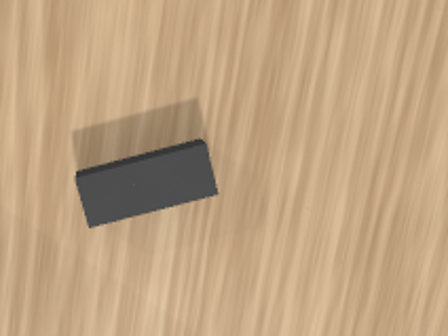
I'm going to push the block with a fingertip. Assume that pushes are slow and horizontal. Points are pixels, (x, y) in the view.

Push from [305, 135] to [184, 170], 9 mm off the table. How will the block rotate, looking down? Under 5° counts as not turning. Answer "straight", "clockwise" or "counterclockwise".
straight

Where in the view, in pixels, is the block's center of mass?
[145, 182]
